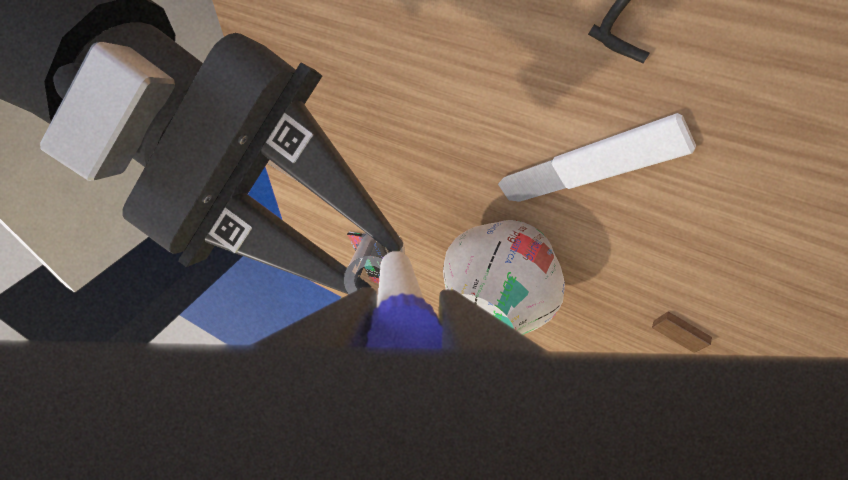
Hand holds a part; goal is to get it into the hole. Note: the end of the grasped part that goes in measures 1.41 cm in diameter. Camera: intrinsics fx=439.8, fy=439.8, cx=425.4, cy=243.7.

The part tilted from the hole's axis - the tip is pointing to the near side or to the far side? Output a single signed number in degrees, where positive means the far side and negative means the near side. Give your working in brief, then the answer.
Tip at (395, 266)
50 mm back along its center line: (398, 289)
If it were straight, that would be at (386, 312)
The difference has a component of 24.8 px to the near side
At about 2.63 px/mm, that's 24.8 / 2.63 = 9.4 mm
Its back end leans asin(9.4 / 50) = 11° that way, so its tip points to the far side
=> 11

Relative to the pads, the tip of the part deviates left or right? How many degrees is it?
Left, 5°

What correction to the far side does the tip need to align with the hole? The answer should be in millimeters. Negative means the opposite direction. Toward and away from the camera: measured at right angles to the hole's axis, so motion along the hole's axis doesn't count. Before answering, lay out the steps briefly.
Tip at (395, 266), hole at (370, 281)
Gap along the axis ≈ 1.4 mm
Pushed straight in, it lands at (396, 265)
Its miss has a component of 22.0 px to the near side
Scale that way ≈ 2.01 px/mm
Offset = 22.0 / 2.01 = 10.9 mm
=> 10.9

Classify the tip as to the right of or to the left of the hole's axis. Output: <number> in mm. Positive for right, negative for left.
9.6

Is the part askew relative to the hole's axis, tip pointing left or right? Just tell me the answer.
Left
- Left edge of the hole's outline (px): (354, 277)
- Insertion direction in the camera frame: [0.00, -0.28, 0.96]
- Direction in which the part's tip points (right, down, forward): [-0.09, -0.11, 0.99]
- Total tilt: 11°
